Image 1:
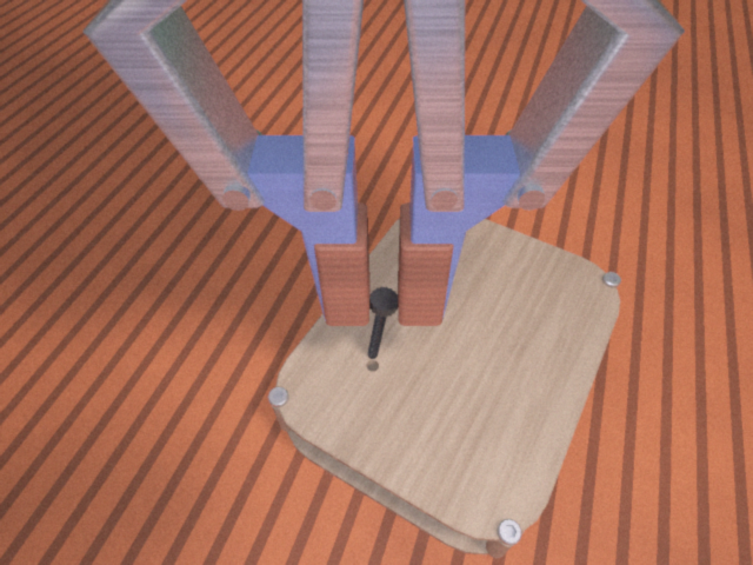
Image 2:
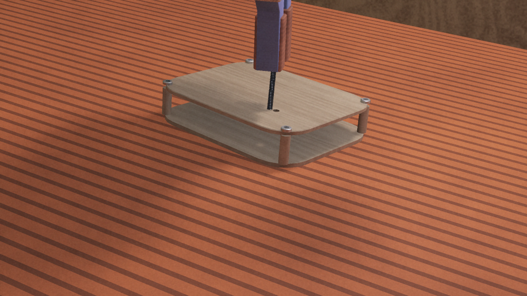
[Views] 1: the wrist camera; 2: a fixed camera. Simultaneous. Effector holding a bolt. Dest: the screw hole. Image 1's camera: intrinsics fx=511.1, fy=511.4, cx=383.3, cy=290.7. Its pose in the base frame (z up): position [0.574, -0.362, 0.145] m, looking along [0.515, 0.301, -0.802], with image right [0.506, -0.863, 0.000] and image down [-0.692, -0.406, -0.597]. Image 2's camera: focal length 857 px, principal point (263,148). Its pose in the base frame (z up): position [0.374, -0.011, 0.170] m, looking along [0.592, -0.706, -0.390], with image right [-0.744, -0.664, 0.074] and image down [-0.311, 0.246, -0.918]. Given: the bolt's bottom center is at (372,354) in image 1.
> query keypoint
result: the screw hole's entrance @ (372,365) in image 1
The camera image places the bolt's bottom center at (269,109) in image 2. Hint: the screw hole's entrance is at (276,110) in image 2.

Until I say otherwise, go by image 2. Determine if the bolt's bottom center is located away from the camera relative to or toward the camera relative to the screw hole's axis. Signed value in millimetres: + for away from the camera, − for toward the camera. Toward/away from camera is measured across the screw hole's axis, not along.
0.5
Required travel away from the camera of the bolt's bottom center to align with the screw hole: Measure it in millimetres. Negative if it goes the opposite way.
-0.5
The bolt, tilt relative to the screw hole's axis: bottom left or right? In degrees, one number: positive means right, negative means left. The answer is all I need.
-1
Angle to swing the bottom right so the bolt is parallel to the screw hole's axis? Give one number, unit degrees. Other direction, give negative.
1
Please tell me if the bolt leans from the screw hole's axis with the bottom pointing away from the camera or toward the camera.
toward
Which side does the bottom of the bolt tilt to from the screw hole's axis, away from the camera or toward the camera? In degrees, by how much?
toward, 7 degrees
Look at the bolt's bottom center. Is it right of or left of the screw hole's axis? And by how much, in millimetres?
left, 3.3 mm
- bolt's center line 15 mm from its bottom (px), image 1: (378,325)
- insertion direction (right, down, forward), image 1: [0.00, 0.60, 0.80]
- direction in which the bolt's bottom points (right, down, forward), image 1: [-0.12, 0.59, 0.80]
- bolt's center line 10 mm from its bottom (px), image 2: (271,89)
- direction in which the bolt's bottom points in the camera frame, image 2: [-0.10, 0.96, 0.28]
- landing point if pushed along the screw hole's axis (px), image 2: (269,109)
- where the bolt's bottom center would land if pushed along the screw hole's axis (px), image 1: (372,355)
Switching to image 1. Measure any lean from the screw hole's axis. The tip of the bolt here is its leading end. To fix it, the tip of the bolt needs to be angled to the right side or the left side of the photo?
It needs to be angled to the right side.
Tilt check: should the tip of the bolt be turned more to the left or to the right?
right
